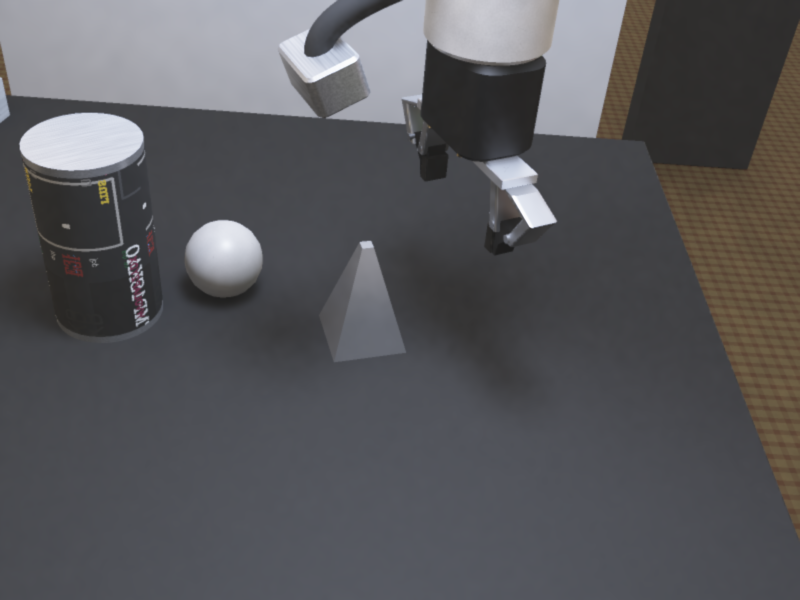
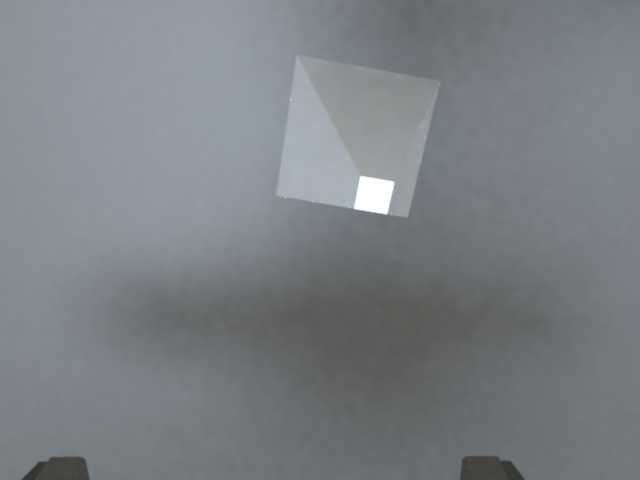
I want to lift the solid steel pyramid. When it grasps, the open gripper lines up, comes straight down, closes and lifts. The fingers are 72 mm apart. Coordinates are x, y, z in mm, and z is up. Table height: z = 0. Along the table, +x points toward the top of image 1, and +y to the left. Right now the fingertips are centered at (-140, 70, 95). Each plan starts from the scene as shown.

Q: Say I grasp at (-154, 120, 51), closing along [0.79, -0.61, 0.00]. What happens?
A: It slips out as the fingers close.

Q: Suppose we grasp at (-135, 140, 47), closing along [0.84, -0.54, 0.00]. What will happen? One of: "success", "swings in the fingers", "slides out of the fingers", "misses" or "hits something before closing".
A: slides out of the fingers

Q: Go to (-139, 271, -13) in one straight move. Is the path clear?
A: No.

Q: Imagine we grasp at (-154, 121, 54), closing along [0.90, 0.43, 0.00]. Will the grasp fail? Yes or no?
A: No

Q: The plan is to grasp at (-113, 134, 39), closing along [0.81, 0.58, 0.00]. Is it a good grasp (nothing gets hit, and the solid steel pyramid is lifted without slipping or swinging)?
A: No.

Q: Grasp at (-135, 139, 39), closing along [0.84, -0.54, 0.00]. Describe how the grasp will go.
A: It slips out as the fingers close.

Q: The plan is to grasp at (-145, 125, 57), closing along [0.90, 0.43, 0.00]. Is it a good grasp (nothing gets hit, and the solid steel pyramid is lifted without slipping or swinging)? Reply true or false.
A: true

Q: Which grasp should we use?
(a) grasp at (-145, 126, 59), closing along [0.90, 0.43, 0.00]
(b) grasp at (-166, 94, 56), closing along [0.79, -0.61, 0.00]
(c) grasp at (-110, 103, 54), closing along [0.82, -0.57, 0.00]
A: (a)
